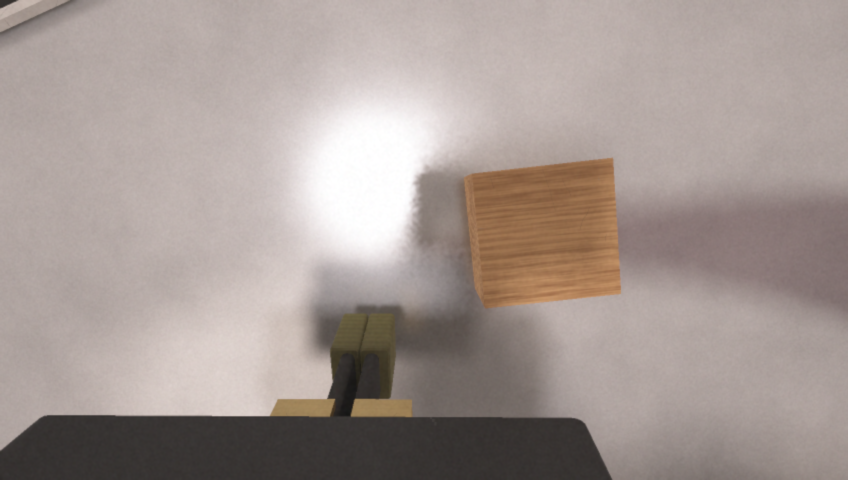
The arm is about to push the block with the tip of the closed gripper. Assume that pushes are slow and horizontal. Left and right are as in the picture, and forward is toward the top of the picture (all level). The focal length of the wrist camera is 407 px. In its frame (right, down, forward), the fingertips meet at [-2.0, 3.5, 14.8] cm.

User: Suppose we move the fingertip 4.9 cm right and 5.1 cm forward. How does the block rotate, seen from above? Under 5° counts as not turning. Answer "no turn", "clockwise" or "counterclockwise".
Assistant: clockwise

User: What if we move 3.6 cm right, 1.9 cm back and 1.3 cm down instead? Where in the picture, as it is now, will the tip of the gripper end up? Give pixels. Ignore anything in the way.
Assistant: [464, 371]

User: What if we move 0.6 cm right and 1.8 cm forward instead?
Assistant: [386, 288]

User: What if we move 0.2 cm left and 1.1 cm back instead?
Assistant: [363, 366]
